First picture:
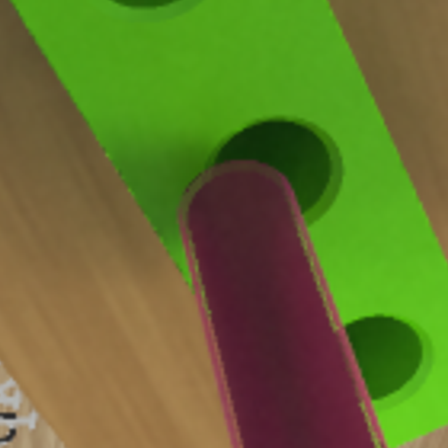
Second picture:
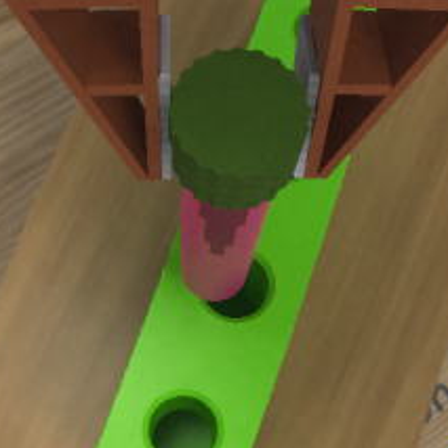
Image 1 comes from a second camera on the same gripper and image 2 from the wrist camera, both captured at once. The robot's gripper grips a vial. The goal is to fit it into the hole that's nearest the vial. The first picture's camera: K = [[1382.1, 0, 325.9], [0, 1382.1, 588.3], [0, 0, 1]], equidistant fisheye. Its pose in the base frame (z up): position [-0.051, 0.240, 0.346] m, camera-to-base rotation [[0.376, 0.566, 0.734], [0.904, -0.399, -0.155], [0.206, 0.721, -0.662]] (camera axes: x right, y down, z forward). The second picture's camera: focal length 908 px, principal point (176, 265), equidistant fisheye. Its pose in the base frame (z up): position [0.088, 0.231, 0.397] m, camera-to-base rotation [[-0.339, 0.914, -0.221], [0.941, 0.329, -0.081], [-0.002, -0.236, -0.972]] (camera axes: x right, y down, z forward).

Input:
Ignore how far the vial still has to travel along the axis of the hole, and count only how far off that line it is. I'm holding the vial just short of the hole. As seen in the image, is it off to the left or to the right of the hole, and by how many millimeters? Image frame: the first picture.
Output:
To the left, 5.7 mm

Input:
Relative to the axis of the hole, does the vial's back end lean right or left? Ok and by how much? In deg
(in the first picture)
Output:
0°
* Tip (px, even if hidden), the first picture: (235, 207)
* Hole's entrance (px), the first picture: (273, 178)
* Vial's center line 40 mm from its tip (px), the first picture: (295, 405)
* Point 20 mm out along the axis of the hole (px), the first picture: (303, 263)
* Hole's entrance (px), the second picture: (235, 283)
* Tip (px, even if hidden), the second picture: (213, 269)
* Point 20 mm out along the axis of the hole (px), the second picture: (241, 262)
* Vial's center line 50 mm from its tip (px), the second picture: (224, 202)
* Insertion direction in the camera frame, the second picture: [0.00, 0.24, 0.97]
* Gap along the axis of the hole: 0.34 cm
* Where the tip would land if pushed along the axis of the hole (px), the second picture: (213, 273)
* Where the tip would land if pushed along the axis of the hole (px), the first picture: (231, 193)
